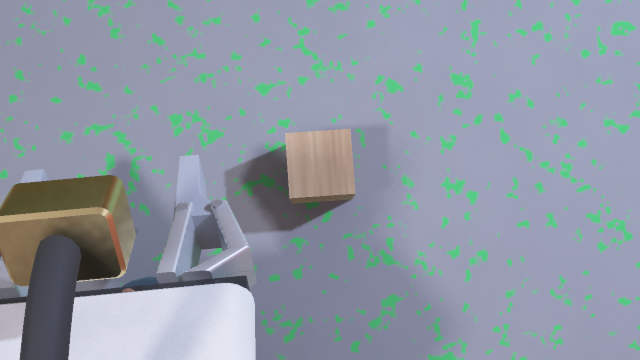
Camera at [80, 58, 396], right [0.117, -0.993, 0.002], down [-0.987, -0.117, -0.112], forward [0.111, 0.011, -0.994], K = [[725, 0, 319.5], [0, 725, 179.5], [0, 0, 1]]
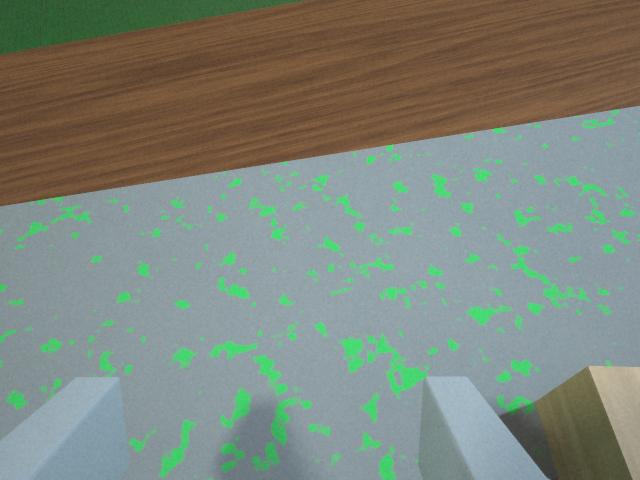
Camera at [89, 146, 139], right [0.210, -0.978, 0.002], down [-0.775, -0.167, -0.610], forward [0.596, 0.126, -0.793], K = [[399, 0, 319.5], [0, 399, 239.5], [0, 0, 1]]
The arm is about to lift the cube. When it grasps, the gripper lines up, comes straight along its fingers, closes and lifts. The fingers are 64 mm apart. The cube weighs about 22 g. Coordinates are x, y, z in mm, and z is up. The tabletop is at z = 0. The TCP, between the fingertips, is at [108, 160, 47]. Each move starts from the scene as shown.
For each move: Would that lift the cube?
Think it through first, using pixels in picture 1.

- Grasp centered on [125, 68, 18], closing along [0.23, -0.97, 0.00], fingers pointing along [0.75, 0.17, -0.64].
Open fingertips: [248, 181] and [369, 167]
Their height above the table: 18 mm
Way in: clear.
The fingers overlap it by 21 mm from their tips.
Width at the pads: 33 mm
Once gripped, the pads press on it head-on.
Weight: about 22 g
Center of mass: [320, 167]
The pads can hold that.
Answer: Yes

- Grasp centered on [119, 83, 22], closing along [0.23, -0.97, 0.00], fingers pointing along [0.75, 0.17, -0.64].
Open fingertips: [219, 187] and [341, 174]
Their height above the table: 22 mm
Way in: a finger hits the cube at [355, 192].
Answer: No

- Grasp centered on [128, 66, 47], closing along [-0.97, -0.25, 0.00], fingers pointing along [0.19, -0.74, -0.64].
Open fingertips: [304, 97] and [322, 226]
Their height above the table: 47 mm
Way in: clear.
Between the pads: nothing. They close 6 mm to the side of it.
Answer: No

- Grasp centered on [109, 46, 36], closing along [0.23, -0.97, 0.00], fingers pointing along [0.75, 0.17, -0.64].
Open fingertips: [285, 212] and [413, 198]
Their height above the table: 36 mm
Way in: clear.
Between the pads: nothing. They close 6 mm short of it.
Answer: No
